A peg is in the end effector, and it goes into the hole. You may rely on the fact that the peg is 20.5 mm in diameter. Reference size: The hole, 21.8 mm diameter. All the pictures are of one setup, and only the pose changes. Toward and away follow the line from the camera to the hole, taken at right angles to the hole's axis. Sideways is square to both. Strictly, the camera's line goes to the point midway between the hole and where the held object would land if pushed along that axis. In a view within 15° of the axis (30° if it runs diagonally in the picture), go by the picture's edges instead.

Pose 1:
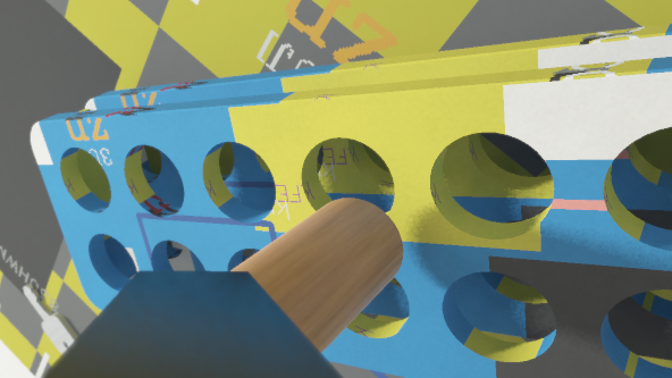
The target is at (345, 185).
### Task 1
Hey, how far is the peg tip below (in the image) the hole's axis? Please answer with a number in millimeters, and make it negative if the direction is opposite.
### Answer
10.3

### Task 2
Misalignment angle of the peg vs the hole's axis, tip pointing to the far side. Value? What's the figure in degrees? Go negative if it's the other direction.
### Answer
5
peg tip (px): (354, 244)

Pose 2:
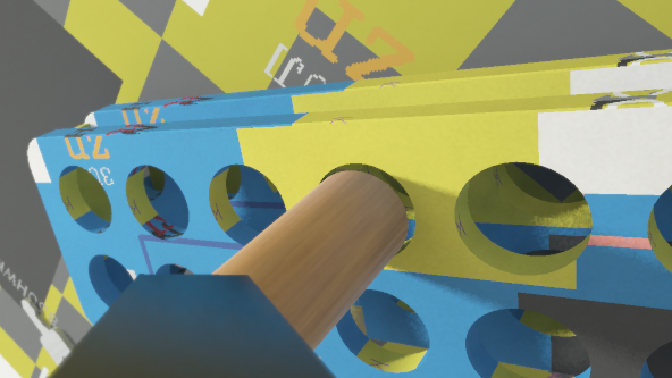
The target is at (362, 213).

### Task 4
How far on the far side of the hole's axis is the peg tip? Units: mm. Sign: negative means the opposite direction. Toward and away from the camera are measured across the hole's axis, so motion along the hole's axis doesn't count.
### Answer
0.0

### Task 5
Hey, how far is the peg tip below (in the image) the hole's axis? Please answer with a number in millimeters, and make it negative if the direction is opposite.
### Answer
0.0

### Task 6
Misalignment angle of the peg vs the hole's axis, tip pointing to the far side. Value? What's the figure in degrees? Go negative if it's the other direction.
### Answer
0
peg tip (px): (358, 217)

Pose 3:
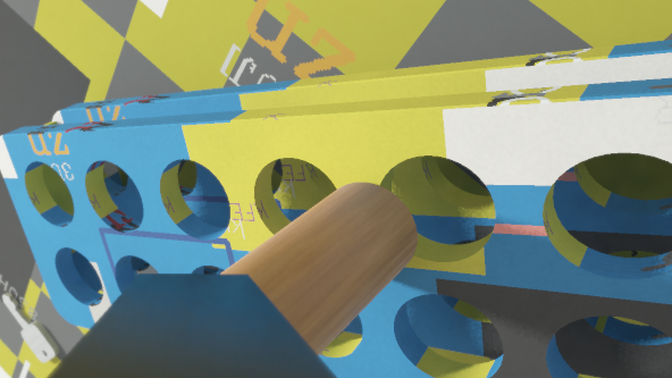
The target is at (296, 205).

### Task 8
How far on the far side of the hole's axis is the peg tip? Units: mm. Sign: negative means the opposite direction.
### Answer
-9.3

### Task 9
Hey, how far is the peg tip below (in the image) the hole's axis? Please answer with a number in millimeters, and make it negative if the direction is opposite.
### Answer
13.7

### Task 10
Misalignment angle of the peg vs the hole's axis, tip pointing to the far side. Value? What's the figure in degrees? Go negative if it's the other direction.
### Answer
0
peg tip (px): (367, 229)

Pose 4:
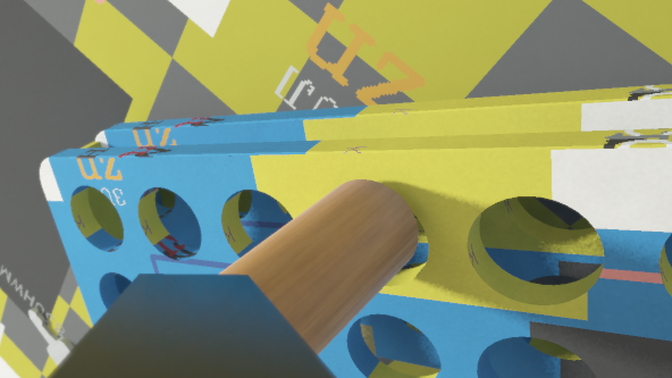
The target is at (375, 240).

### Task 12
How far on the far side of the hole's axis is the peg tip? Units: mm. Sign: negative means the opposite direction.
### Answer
-3.6

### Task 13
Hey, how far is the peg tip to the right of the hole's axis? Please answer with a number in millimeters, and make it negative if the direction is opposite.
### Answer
-2.9
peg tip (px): (368, 227)
